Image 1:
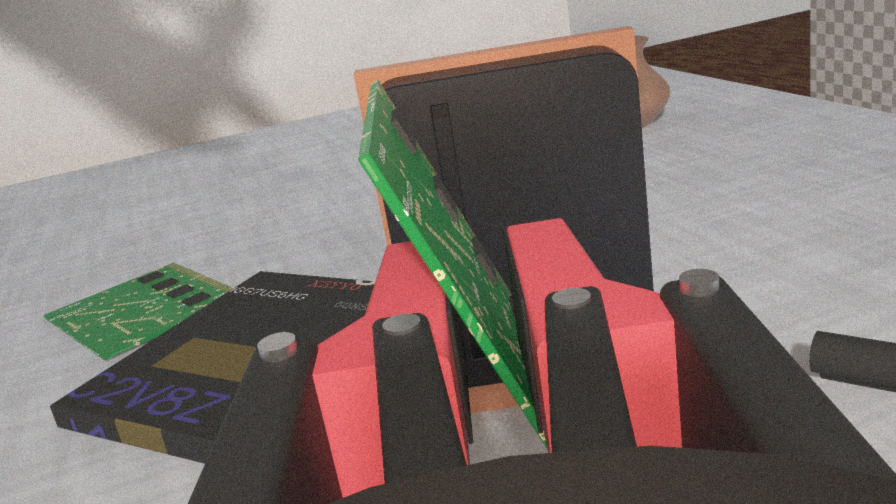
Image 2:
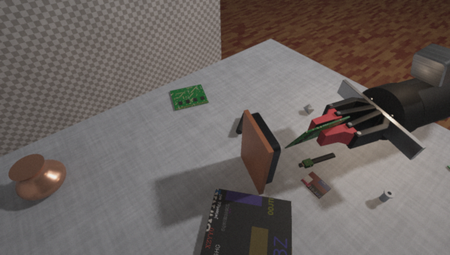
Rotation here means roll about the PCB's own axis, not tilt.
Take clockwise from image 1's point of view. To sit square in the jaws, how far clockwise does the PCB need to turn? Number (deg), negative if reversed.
21.7

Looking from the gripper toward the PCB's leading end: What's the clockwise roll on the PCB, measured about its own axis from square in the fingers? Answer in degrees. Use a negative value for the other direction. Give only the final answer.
-21.7

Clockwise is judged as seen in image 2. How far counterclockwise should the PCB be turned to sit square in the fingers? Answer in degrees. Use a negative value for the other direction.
21.7

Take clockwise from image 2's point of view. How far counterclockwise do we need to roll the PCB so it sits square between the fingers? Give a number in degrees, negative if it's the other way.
21.7

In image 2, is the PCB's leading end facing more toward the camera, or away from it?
Toward
